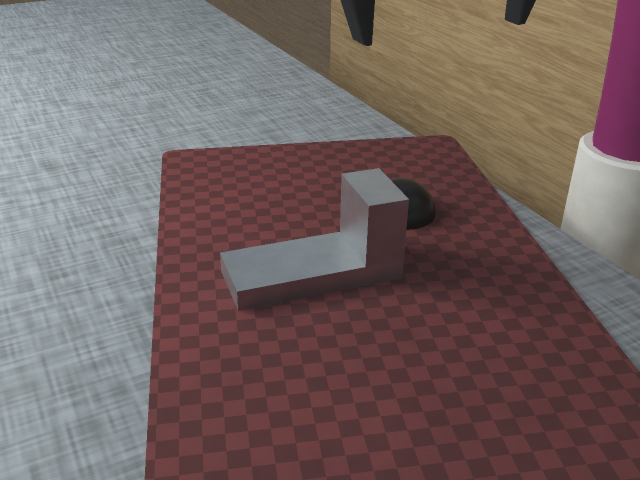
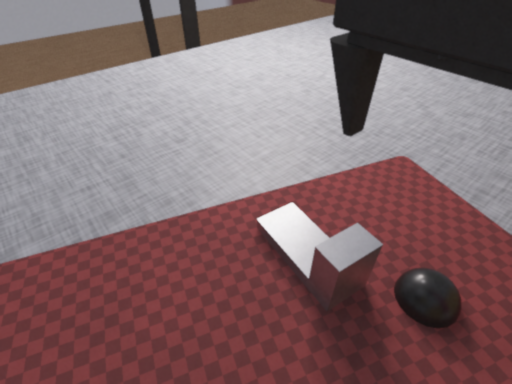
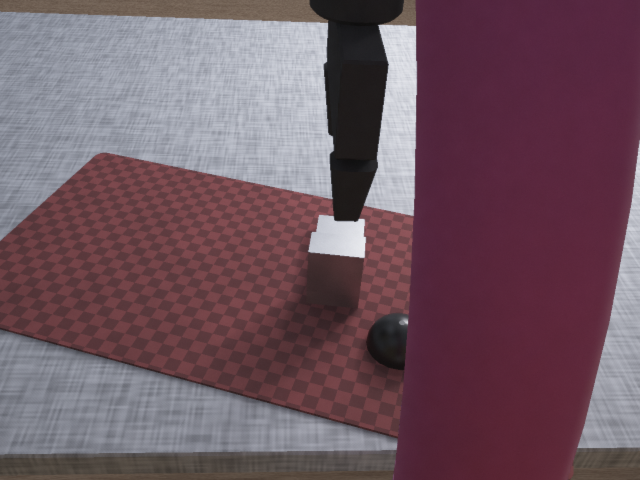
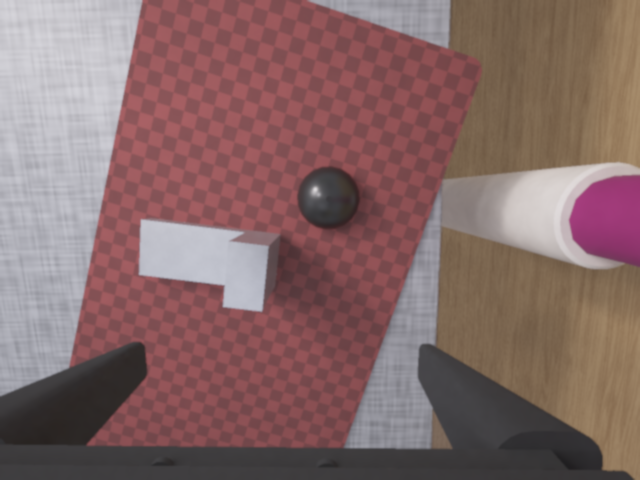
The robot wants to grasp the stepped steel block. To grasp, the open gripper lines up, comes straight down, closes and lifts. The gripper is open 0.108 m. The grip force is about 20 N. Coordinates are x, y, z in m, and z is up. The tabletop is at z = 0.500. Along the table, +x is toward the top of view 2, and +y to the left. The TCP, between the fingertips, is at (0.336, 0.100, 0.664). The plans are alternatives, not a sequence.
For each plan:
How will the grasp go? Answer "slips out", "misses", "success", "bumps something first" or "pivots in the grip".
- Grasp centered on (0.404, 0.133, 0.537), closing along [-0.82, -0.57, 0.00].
success
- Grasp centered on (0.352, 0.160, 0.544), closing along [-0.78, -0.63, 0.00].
misses
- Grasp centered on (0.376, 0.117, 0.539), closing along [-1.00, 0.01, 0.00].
pivots in the grip
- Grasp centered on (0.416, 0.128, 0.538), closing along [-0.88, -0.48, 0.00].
bumps something first
